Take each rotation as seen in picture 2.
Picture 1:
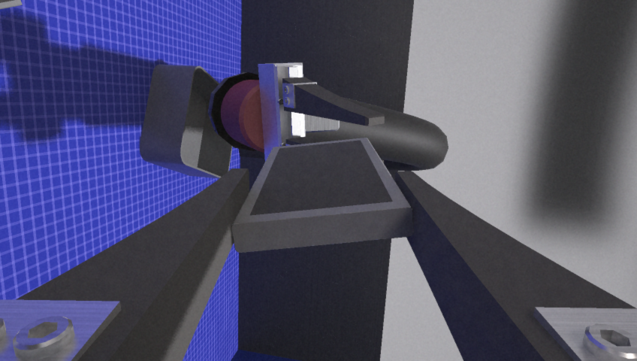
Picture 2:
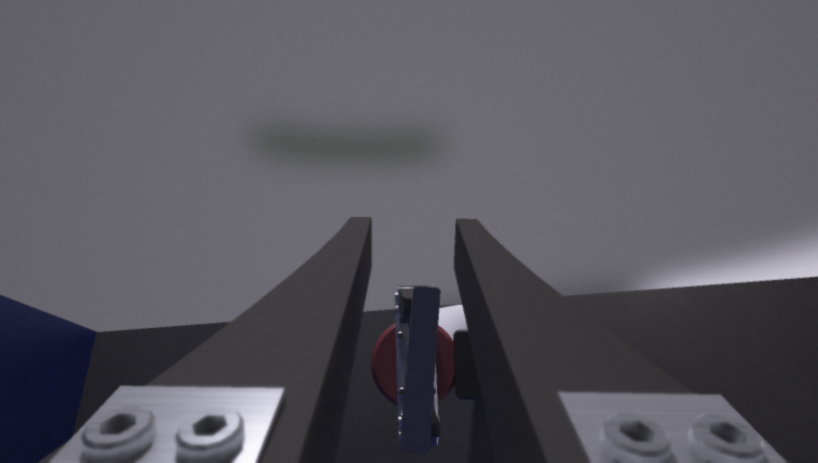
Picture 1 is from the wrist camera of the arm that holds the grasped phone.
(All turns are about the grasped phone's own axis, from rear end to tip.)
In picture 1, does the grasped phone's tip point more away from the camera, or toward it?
away
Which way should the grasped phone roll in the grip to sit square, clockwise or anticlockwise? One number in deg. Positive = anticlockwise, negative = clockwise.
7
